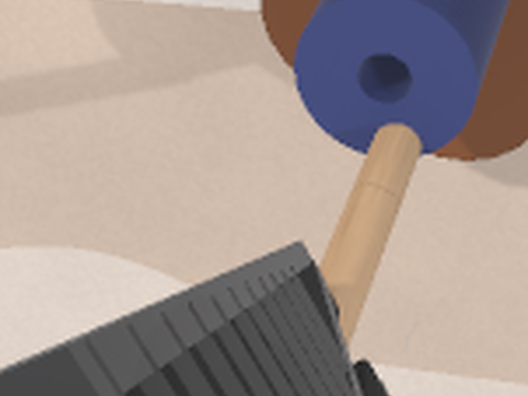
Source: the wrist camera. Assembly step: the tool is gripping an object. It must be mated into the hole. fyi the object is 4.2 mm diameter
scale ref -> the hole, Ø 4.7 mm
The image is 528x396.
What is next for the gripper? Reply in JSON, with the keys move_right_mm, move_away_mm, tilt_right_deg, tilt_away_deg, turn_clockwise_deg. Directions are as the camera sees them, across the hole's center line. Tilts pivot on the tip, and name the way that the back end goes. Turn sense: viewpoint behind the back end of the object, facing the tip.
{"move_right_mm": -3.2, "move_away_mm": -5.5, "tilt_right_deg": 0, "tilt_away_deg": 3, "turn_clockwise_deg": 0}

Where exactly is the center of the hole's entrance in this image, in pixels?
[384, 78]

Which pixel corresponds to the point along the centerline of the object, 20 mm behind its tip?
[348, 268]

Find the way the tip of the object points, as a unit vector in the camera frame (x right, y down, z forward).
[0.20, -0.51, 0.84]

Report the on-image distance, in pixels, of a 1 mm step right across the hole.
11.8

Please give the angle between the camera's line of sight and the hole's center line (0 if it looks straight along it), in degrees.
31°

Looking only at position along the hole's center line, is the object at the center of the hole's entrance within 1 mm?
Yes

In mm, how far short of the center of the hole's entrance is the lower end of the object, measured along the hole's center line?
0 mm

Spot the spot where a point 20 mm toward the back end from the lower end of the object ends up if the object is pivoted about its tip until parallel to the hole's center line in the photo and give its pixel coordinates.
[344, 277]

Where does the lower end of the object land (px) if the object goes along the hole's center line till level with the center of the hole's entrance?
[397, 143]

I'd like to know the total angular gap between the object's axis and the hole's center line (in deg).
3°
